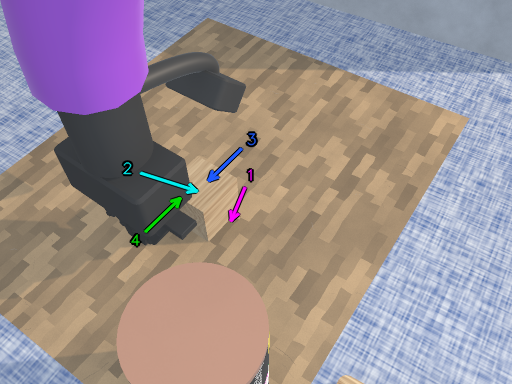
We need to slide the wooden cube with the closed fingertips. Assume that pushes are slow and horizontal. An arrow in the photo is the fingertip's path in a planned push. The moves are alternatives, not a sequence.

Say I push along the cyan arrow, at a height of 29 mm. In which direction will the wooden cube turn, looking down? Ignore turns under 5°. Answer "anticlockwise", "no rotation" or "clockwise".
no rotation

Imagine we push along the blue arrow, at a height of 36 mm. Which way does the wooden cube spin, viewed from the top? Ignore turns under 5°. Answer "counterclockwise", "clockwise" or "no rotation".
no rotation

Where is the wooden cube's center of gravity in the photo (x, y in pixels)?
[202, 198]
